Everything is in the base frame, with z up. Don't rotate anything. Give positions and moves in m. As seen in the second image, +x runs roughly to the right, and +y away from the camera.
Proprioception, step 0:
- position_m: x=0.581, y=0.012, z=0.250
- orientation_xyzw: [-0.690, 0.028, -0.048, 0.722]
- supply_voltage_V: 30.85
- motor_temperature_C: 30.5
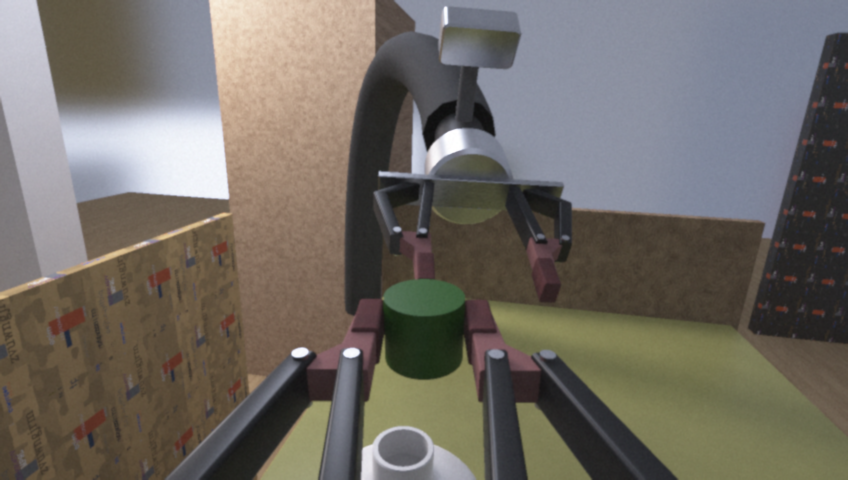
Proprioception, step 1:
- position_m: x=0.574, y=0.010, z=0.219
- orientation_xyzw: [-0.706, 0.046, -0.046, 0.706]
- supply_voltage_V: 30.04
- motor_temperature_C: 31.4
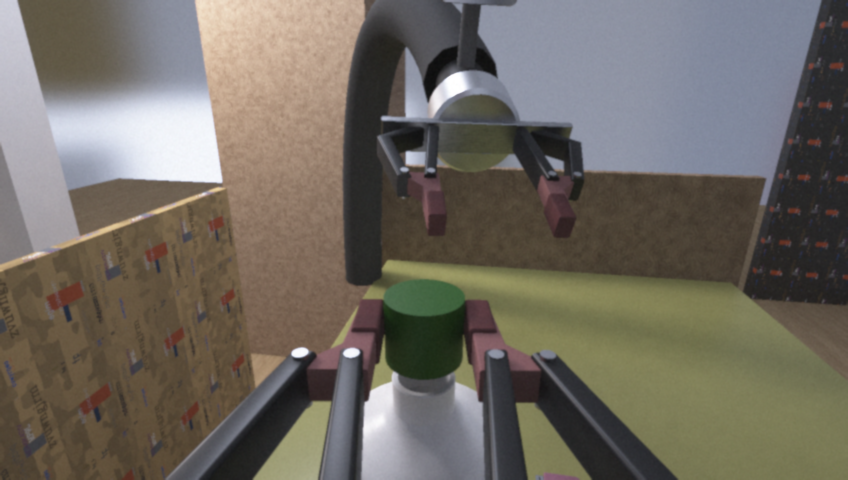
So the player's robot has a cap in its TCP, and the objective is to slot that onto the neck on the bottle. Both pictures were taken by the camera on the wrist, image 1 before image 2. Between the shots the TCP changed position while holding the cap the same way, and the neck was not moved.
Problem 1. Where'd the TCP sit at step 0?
x=0.581, y=0.012, z=0.250

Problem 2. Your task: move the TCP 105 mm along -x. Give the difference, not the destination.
x=-0.105, y=0.000, z=0.000

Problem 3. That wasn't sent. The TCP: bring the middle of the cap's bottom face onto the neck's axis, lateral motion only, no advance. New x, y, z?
x=0.574, y=0.010, z=0.219
